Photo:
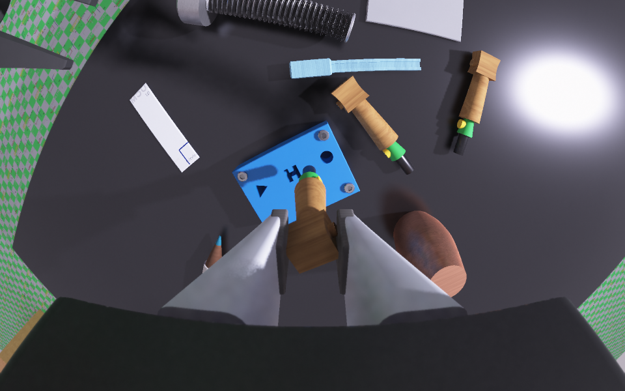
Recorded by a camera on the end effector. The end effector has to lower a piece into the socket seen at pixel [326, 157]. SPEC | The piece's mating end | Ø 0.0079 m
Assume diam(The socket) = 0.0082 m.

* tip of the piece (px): (309, 171)
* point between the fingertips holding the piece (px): (312, 231)
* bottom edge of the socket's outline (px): (326, 163)
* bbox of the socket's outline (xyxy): [320, 150, 333, 163]
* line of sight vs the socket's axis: 13°
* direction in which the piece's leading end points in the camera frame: [-0.03, -0.47, 0.88]
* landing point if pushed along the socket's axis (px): (309, 164)
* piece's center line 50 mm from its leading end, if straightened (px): (308, 203)
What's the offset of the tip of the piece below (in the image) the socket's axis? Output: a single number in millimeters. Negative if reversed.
4.8
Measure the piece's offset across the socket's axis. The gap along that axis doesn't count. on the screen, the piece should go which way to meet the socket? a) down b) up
b
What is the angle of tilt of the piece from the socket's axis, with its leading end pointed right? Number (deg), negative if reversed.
-1
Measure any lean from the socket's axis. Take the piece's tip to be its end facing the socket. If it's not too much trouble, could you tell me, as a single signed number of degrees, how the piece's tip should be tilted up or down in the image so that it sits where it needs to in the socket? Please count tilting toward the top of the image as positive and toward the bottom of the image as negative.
-8°
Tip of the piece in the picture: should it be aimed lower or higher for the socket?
lower
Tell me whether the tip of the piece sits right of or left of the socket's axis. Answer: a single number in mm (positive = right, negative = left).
-10.8
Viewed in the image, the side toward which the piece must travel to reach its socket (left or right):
Right
